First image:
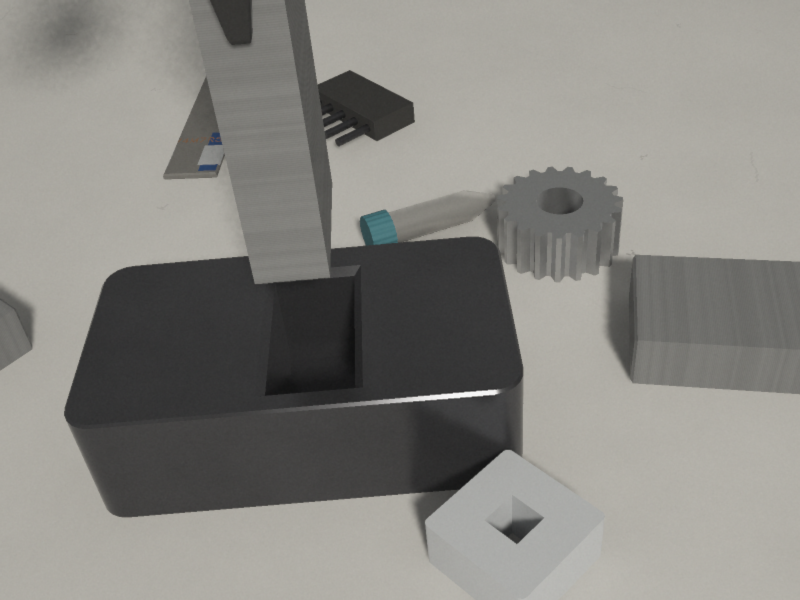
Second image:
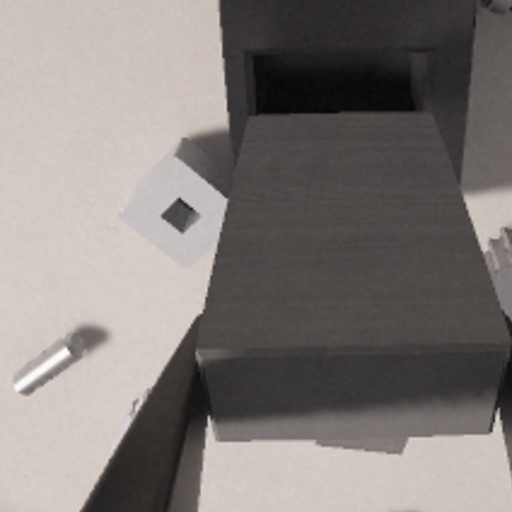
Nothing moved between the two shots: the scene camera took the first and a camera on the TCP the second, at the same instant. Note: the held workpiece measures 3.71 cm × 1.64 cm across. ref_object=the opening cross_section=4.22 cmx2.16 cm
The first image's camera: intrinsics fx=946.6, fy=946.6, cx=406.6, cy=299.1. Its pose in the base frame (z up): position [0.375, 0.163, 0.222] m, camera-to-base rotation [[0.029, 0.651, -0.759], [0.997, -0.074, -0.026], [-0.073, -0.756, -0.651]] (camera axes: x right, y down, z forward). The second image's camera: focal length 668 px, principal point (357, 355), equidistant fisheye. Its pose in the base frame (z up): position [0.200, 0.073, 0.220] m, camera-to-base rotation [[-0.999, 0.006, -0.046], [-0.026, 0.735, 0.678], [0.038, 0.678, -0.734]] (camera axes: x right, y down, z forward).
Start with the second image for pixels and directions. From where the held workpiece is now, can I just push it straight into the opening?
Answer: Yes. It's lined up and straight, so guide it straight in.
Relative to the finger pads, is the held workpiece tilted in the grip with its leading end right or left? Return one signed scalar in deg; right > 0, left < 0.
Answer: 0
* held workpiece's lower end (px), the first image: (296, 232)
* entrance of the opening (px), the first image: (311, 326)
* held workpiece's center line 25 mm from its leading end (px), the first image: (279, 139)
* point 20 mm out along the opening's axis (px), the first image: (299, 264)
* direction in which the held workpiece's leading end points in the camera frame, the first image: [0.08, 0.76, 0.65]
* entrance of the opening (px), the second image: (340, 95)
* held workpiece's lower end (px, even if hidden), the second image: (341, 147)
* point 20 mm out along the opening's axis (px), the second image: (341, 126)
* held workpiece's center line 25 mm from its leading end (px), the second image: (344, 206)
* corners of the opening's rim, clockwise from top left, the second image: (251, 57), (428, 55), (423, 134), (257, 137)
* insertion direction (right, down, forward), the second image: [-0.04, -0.68, 0.73]
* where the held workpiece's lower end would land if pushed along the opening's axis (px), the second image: (338, 98)
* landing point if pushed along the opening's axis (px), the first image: (314, 326)
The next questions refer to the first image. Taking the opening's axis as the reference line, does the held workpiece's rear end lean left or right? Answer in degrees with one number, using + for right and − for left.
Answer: 0
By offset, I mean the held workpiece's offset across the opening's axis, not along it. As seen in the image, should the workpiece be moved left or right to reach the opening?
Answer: Left
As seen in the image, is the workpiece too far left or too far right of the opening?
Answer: Too far right
